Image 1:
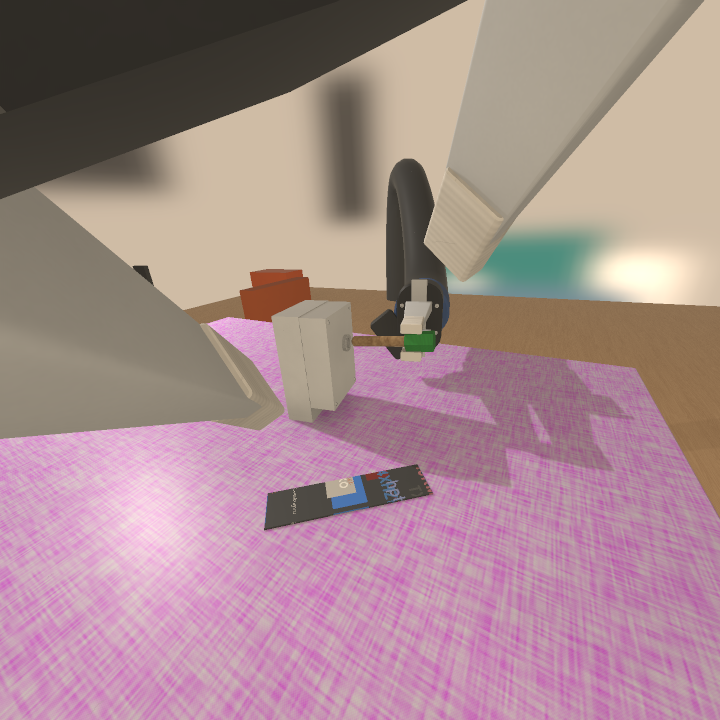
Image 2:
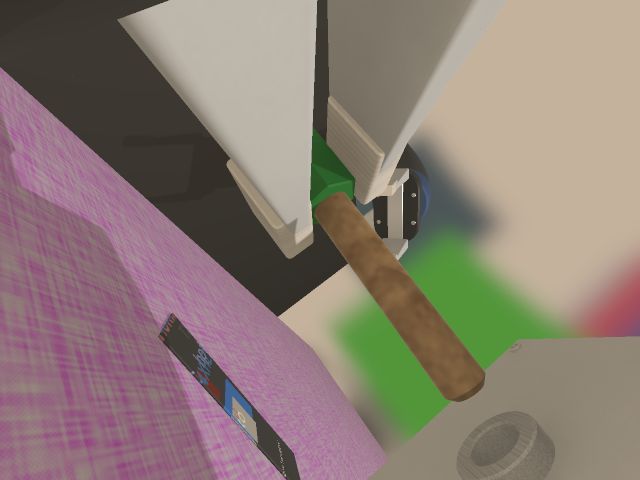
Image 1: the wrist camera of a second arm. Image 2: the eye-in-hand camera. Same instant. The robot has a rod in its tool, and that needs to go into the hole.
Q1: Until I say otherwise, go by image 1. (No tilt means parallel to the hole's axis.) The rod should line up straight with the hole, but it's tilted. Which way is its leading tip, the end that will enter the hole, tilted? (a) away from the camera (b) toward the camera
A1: a

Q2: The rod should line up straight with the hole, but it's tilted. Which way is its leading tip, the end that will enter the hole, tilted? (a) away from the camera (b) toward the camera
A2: a

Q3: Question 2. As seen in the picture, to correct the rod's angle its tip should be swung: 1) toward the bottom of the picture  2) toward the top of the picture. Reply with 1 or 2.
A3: 2

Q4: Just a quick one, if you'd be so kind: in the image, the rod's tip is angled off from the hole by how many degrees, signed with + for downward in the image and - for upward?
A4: +3°

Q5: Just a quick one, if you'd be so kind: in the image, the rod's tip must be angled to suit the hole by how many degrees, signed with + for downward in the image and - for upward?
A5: -3°

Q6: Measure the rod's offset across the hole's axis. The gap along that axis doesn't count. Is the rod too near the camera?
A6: Yes

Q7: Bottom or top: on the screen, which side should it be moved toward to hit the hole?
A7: bottom

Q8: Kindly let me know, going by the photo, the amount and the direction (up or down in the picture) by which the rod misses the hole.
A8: Up, 2.1 mm
